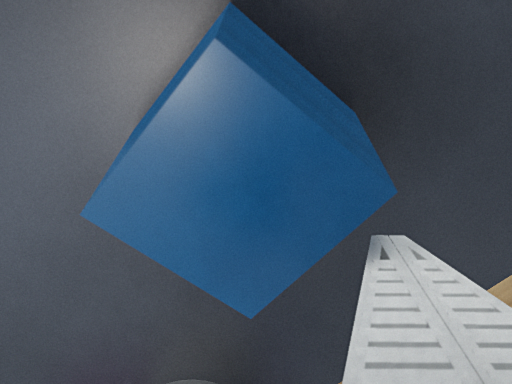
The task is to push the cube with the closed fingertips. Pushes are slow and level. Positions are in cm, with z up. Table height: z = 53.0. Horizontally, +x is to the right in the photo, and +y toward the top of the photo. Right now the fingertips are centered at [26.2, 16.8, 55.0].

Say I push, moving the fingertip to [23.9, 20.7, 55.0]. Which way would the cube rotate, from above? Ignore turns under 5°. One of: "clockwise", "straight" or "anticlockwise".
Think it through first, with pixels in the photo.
The push goes from [385, 246] to [292, 83].
In the photo, it goes mostly up.
The center of mass is at [240, 155].
The push's line passes right of the center of mass.
Pushing up, right of the center of mass, turns it counterclockwise.
Answer: anticlockwise
